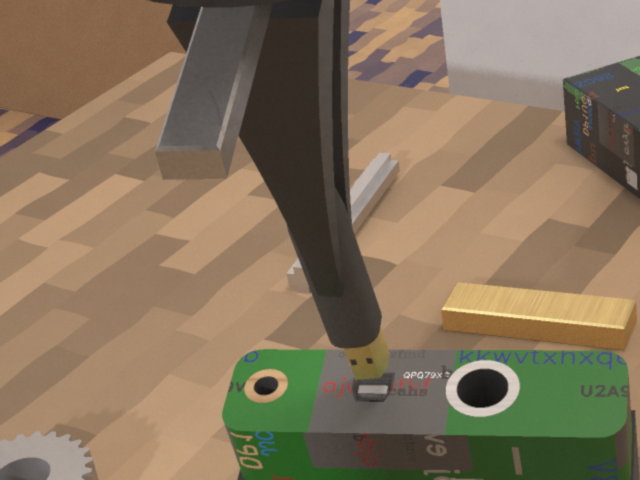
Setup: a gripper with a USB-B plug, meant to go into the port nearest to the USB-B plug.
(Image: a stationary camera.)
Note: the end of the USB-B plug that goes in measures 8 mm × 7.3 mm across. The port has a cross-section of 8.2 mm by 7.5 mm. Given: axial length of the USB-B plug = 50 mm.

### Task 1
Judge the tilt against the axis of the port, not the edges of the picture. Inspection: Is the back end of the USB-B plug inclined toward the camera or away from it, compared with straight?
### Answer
The back end is inclined 3° away from the camera.
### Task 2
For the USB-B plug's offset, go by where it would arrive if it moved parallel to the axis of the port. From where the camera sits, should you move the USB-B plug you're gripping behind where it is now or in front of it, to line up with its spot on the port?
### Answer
In front
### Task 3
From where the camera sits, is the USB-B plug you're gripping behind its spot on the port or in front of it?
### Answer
Behind
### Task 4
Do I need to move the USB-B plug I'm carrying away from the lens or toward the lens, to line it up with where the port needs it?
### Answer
I need to move it toward the lens.
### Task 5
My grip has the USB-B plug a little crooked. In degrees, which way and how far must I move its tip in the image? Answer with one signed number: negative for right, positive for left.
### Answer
5°
